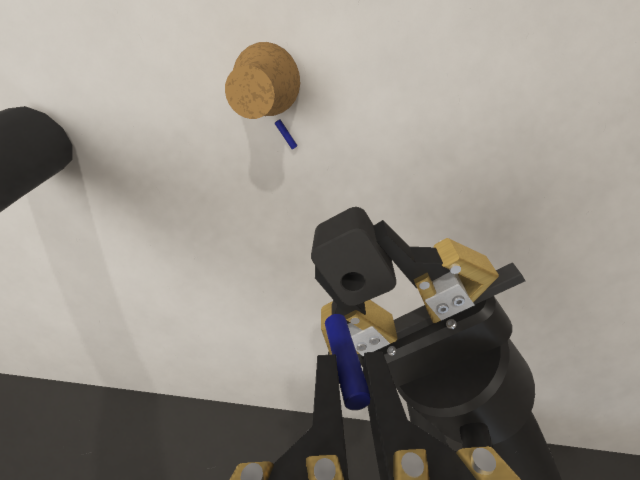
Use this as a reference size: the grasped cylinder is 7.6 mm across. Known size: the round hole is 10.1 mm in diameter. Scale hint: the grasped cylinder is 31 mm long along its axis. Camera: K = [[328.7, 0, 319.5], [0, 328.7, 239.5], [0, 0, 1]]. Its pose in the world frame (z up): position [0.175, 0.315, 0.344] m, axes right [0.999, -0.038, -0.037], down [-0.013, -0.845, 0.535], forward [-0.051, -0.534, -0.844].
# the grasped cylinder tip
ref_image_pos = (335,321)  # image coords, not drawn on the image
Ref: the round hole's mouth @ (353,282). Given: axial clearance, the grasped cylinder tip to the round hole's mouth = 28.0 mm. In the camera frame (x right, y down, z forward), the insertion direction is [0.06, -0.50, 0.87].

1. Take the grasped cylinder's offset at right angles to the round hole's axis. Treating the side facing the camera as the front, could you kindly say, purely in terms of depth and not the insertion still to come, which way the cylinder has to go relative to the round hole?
Toward the back
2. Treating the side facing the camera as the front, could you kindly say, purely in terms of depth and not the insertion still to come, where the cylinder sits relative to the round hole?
In front of it
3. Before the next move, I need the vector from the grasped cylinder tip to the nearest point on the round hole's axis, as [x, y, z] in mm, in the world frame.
[7.0, -4.0, 0.4]
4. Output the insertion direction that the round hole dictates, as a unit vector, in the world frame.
[0.03, -0.05, -1.00]
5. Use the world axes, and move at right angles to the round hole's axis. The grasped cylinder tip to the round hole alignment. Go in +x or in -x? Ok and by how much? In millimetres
+x, 7.0 mm
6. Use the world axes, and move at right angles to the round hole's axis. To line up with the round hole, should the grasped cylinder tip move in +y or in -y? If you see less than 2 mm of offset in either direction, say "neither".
-y
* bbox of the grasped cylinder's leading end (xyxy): [325, 314, 344, 328]
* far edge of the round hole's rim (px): (353,291)
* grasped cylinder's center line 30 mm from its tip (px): (357,398)
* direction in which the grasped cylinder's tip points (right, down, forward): [-0.16, -0.49, 0.86]
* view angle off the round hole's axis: 37.0 deg
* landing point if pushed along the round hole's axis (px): (336,274)
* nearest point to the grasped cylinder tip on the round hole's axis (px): (354,330)
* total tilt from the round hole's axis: 12.9 deg
